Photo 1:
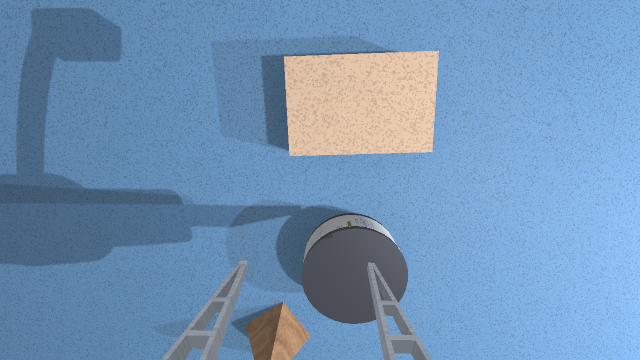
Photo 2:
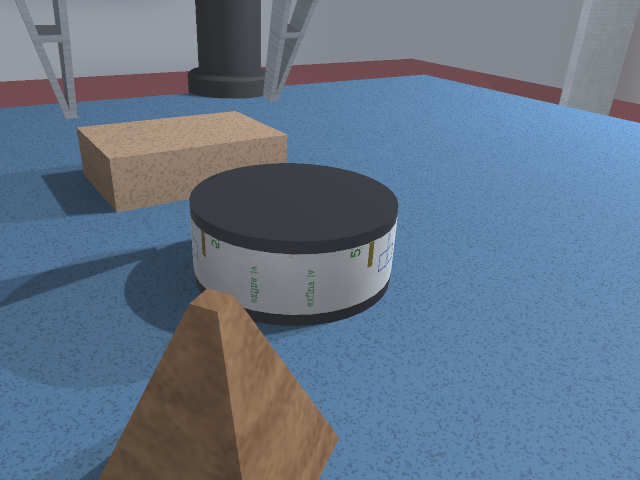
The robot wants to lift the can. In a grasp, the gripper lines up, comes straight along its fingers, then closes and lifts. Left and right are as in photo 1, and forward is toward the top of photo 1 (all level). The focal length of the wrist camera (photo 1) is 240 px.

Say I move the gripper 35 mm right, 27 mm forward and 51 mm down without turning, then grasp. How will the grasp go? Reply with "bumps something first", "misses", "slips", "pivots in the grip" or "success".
misses
